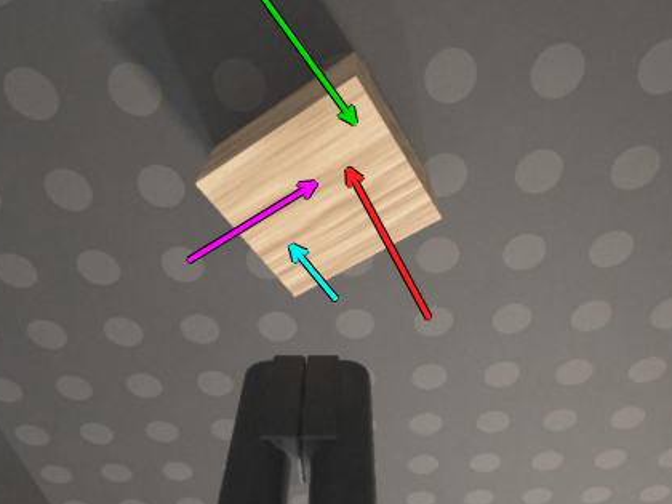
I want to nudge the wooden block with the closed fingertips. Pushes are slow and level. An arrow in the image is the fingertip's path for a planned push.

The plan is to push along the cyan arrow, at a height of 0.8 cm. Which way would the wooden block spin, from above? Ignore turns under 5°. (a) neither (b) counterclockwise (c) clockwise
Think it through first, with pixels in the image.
The push goes from (335, 298) to (292, 246).
In the image, it goes mostly up.
The center of mass is at (322, 181). Projected to the push's height, it's at (323, 172).
The push's line passes left of the center of mass.
Pushing up, left of the center of mass, turns it clockwise.
Answer: c
